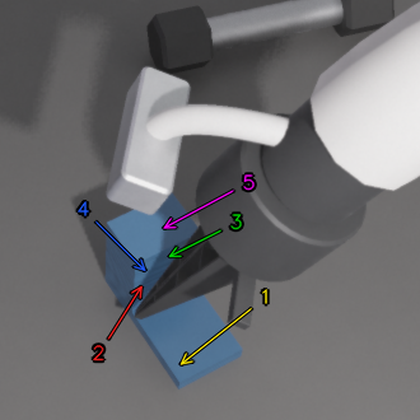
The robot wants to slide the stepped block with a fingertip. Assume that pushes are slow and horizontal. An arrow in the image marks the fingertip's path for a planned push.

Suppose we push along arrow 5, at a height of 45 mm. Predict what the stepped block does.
It slides, and turns counterclockwise by about 10° (seen from above).
